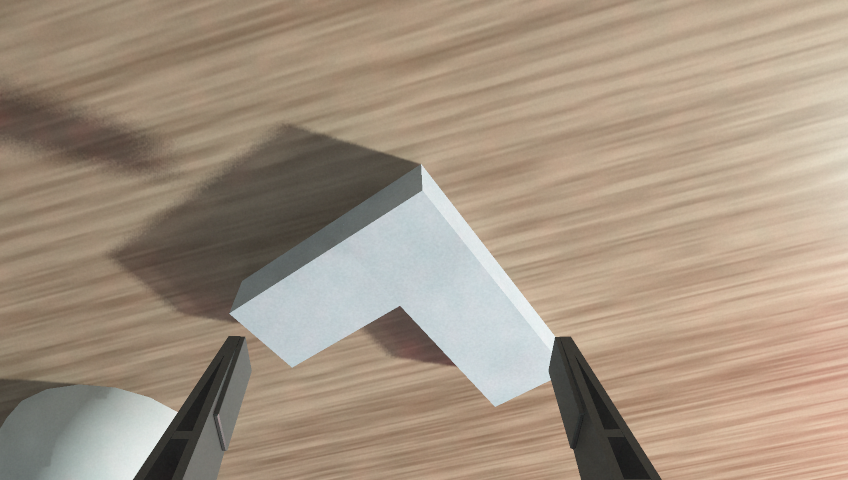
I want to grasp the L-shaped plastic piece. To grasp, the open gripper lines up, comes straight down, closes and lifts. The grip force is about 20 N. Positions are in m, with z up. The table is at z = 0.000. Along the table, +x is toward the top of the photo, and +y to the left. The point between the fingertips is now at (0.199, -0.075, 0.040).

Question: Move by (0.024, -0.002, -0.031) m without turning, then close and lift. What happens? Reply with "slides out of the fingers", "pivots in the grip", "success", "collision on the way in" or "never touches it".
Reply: slides out of the fingers

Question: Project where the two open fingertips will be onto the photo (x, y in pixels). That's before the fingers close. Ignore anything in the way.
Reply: (269, 187) and (543, 190)

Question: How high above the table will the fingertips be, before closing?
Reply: 0.009 m
